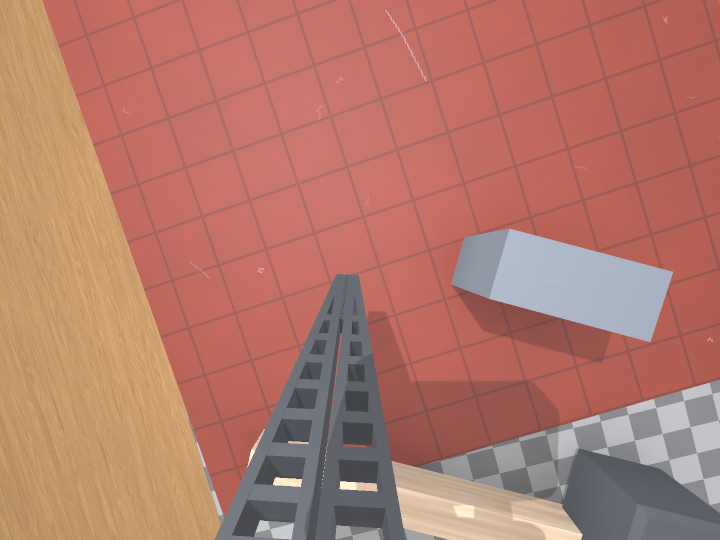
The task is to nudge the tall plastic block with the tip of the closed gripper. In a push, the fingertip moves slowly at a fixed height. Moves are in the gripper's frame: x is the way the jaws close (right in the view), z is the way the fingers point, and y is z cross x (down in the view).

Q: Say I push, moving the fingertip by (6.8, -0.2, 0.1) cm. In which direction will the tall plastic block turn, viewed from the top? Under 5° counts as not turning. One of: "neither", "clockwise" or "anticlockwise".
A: neither

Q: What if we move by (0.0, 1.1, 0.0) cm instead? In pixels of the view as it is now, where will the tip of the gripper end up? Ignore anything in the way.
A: (348, 300)

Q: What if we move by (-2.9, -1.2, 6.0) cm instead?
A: (304, 193)

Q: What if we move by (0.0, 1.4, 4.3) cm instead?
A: (354, 251)

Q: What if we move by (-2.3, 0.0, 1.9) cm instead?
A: (302, 253)

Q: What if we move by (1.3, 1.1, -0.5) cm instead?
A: (377, 309)

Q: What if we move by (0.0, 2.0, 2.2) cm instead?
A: (351, 283)

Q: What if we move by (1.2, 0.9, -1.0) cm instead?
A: (375, 313)

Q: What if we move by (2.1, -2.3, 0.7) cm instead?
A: (401, 227)
